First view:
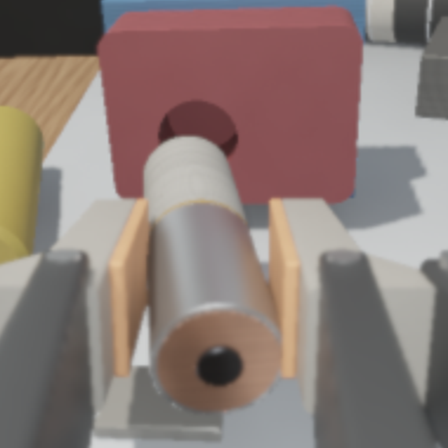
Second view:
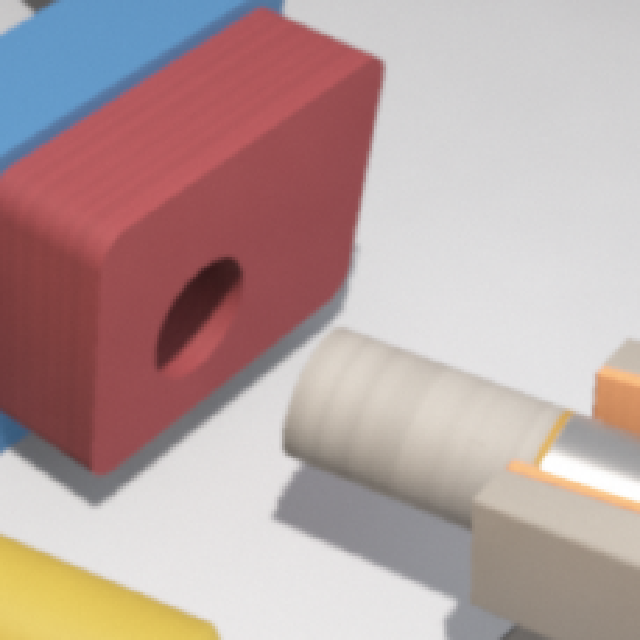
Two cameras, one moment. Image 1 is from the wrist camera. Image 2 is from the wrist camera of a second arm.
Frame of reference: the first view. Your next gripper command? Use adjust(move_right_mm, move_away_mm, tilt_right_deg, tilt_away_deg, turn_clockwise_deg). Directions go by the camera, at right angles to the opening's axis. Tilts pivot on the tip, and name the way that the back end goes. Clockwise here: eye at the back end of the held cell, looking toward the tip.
adjust(0.3, -0.9, -9, 4, 0)

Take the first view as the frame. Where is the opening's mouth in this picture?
(197, 138)

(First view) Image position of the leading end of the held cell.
(187, 177)

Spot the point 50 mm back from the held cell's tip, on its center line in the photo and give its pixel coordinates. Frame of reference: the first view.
(206, 290)

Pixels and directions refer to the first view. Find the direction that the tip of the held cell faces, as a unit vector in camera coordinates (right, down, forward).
[-0.10, -0.45, 0.89]

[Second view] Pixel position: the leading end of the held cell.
(313, 391)

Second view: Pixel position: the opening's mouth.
(199, 319)

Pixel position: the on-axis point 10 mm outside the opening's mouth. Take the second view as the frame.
(250, 348)

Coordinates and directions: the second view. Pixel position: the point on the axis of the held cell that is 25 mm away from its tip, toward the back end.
(473, 453)

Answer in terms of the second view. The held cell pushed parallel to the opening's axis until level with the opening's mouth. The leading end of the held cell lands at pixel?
(197, 324)

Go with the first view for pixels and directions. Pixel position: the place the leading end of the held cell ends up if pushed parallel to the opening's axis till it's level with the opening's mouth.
(196, 141)
